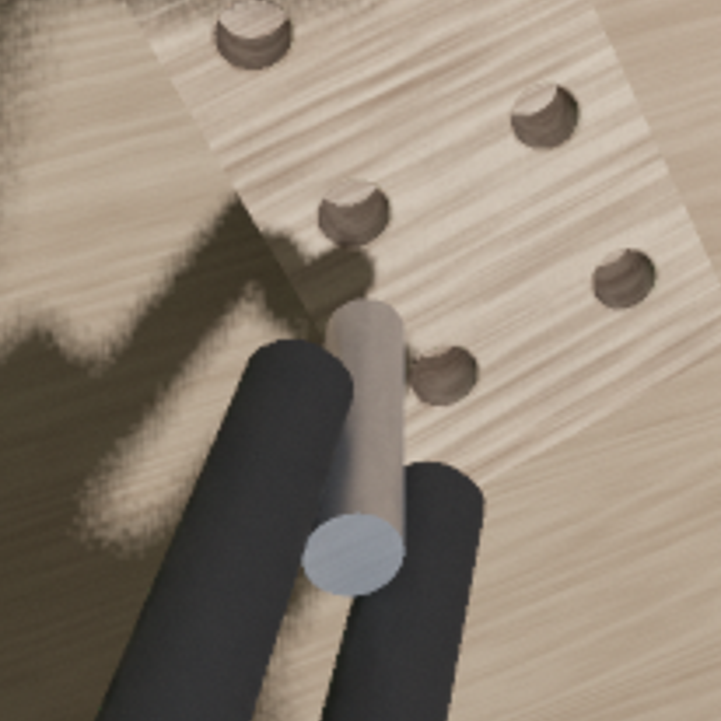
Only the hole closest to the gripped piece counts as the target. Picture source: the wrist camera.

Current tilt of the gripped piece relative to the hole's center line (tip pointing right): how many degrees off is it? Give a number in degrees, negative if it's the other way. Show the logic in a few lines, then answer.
Tip at (365, 332)
30 mm back along its center line: (356, 505)
If it were straight, that would be at (392, 490)
The difference has a component of 38.4 px left
At about 11.3 px/mm, that's 38.4 / 11.3 = 3.4 mm
Its tail end leans asin(3.4 / 30) = 7° that way, so its tip points right
So: 7
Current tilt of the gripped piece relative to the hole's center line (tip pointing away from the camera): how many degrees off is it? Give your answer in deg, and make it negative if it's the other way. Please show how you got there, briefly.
Tip at (365, 332)
30 mm back along its center line: (356, 505)
If it were straight, that would be at (392, 490)
The difference has a component of 6.9 px away from the camera
At about 9.29 px/mm, that's 6.9 / 9.29 = 0.7 mm
Its tail end leans asin(0.7 / 30) = 1° that way, so its tip points towards the camera
So: -1
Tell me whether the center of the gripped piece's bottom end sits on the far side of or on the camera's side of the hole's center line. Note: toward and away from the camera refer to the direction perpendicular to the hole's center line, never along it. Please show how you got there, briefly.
Tip at (365, 332), hole at (354, 215)
Gap along the axis ≈ 28.2 mm
Pushed straight in, it lands at (347, 228)
Its miss has a component of 10.5 px away from the camera
Scale that way ≈ 7.0 px/mm
Offset = 10.5 / 7.0 = 1.5 mm
So: Far side
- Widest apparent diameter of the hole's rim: 74 px
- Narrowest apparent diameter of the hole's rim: 64 px
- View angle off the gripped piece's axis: 31 degrees
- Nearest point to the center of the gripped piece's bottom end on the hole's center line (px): (373, 318)
